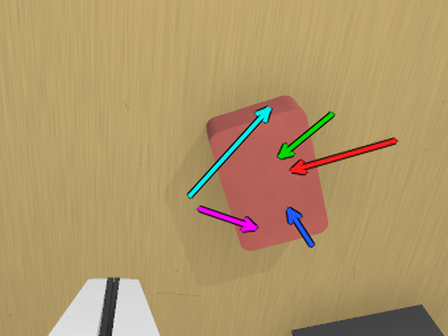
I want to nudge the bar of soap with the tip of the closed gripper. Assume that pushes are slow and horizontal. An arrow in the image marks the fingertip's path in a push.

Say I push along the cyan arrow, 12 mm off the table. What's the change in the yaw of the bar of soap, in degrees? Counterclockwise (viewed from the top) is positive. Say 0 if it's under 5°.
-42
